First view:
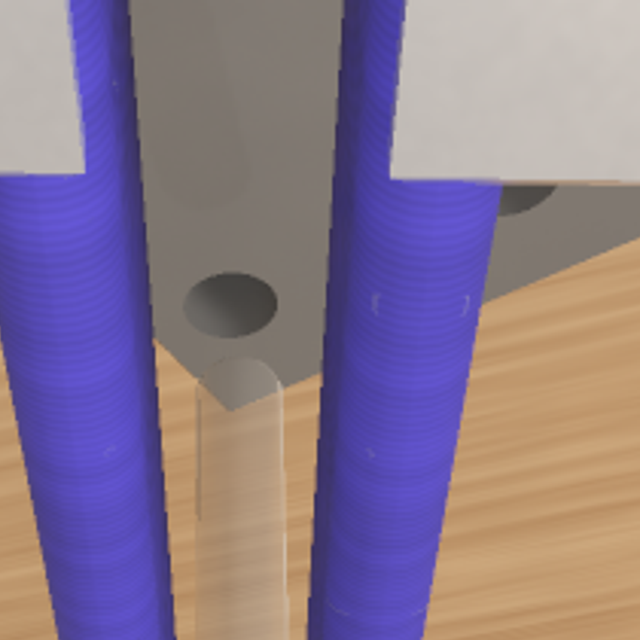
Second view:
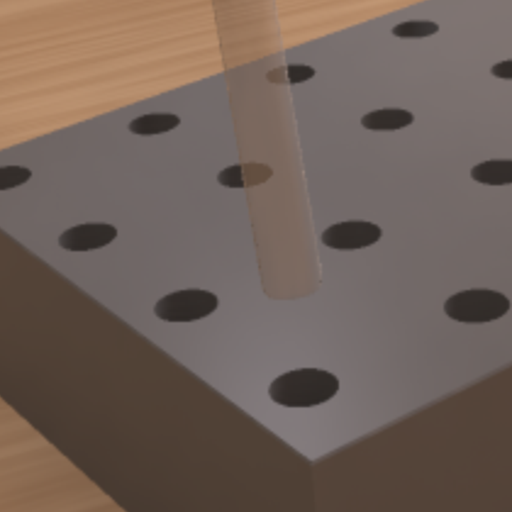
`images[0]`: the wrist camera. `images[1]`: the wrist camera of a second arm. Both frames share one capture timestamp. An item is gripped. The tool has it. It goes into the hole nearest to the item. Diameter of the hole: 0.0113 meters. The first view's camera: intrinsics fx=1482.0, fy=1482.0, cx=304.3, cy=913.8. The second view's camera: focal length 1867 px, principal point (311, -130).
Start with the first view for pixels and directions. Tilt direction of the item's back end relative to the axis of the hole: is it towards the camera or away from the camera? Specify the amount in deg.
towards, 8 degrees
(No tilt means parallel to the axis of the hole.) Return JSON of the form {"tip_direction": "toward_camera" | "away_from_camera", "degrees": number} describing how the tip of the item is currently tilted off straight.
{"tip_direction": "away_from_camera", "degrees": 8}
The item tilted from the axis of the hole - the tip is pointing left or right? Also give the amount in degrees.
right, 3 degrees
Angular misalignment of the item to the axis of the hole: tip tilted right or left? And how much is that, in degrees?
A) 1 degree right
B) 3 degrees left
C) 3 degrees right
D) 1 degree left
C
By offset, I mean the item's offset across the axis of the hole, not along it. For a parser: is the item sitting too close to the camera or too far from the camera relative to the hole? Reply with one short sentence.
It is too close to the camera.
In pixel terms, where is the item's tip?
(239, 385)
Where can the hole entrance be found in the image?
(230, 306)
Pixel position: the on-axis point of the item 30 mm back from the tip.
(241, 601)
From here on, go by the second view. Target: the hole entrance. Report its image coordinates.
(303, 387)
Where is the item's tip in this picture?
(293, 289)
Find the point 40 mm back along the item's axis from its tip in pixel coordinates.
(251, 45)
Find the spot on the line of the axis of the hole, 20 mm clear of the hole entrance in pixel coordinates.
(291, 274)
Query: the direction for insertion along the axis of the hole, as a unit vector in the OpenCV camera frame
[0.10, 0.95, 0.28]
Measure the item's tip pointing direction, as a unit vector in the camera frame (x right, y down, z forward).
[0.16, 0.98, 0.14]
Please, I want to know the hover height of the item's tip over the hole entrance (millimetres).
14.8 mm
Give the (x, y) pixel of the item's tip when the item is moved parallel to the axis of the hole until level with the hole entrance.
(302, 371)
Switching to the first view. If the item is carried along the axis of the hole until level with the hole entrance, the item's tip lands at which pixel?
(231, 277)
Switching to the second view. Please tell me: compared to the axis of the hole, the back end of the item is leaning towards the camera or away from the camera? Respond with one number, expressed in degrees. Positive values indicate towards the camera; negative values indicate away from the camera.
-8
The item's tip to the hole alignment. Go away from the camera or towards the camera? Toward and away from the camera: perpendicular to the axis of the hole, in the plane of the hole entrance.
towards
